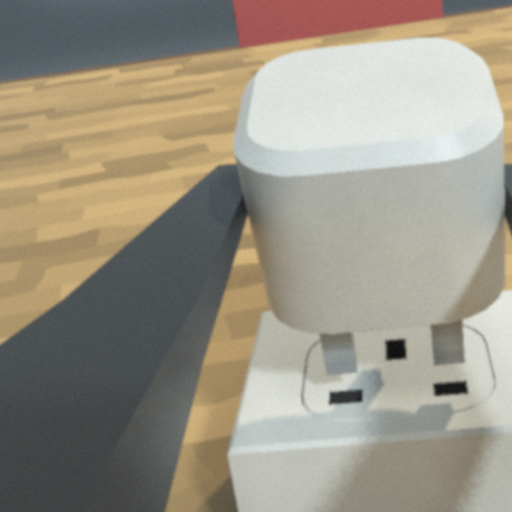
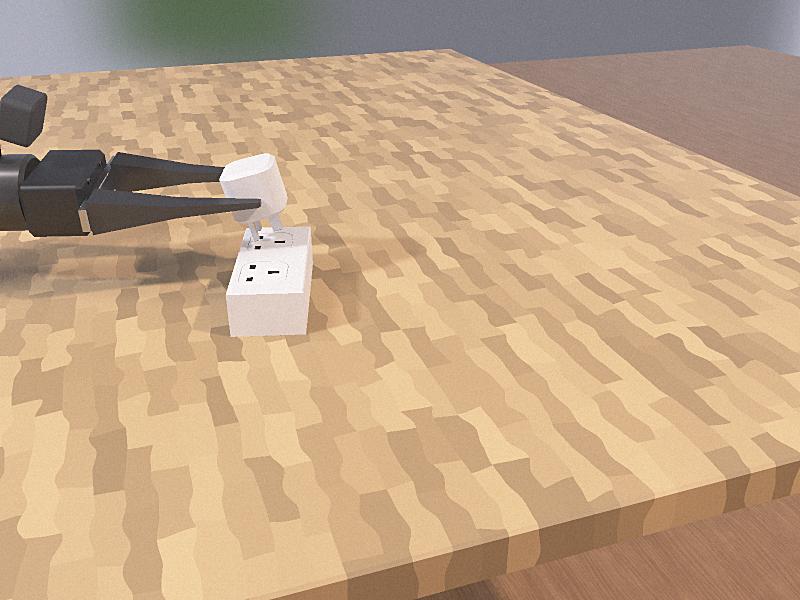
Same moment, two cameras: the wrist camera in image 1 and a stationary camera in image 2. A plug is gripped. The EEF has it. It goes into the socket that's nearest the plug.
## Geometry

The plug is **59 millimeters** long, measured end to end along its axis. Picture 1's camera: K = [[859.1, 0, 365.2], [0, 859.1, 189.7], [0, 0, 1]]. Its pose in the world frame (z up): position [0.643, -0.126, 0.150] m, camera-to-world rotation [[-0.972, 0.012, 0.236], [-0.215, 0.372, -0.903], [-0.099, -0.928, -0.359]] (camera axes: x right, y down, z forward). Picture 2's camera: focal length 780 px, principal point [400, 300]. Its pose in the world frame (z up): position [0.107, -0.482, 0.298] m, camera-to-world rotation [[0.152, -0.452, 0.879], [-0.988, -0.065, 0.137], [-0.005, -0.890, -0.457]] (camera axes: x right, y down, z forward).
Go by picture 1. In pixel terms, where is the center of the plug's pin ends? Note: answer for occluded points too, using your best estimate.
[393, 331]
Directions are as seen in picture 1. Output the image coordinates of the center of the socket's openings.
[396, 367]
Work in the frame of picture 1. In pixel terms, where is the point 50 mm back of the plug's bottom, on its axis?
[369, 132]
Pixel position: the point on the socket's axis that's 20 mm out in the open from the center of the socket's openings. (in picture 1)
[388, 286]
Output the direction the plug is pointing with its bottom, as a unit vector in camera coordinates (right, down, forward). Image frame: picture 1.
[0.10, 0.82, 0.56]
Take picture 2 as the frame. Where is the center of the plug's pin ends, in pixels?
[269, 231]
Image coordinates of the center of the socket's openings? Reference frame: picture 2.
[270, 242]
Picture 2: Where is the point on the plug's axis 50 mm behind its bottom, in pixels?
[249, 175]
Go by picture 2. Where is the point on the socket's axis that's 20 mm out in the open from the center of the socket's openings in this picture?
[268, 219]
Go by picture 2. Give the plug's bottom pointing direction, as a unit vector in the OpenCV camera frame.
[0.24, 0.86, 0.45]
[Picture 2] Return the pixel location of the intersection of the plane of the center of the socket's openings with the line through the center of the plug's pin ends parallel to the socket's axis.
[270, 242]
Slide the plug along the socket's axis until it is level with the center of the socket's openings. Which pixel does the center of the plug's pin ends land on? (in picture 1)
[396, 367]
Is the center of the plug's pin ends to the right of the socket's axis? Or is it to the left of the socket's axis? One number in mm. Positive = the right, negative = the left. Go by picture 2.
-0.2
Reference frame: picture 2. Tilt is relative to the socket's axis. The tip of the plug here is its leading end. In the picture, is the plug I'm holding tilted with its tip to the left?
No
